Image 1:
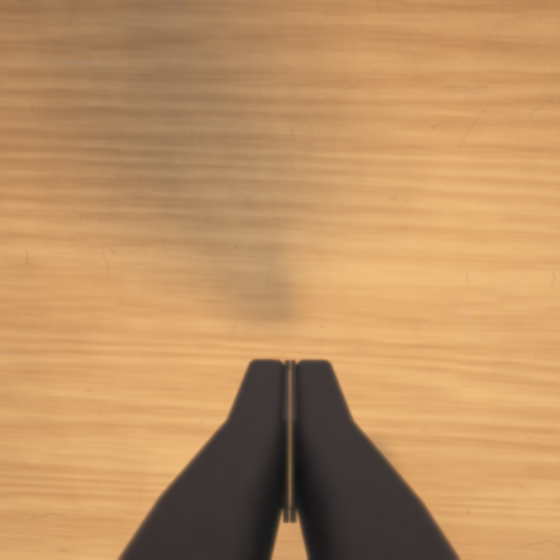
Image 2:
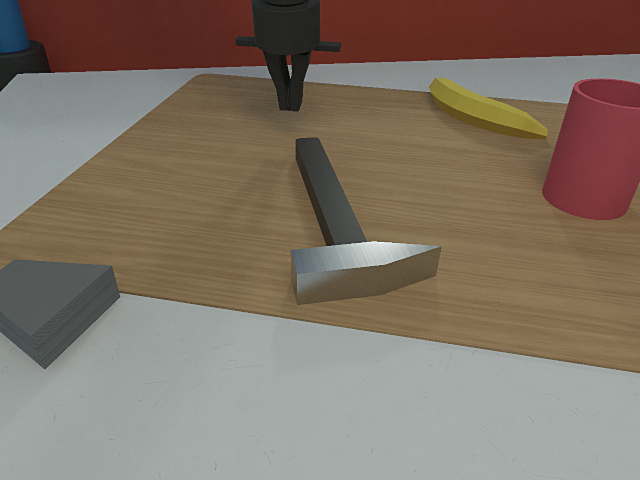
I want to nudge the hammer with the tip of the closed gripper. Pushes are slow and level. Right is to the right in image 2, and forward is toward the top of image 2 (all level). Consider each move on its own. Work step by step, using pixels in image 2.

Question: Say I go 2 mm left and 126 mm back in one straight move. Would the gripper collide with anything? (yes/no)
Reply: Path of the gripper's tip: [291, 104] to [281, 161]
Height above the table: 35 mm to 35 mm
Nothing is in the way.
Answer: no

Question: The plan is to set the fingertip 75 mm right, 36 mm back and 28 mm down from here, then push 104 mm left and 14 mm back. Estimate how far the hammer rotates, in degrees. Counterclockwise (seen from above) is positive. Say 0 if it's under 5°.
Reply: Center of mass: [350, 260]
Path: [366, 146] to [259, 151]
Looking along the push, its line passes 187 mm right of the center of mass.
Pushing on the right turns it counterclockwise.
Answer: 20
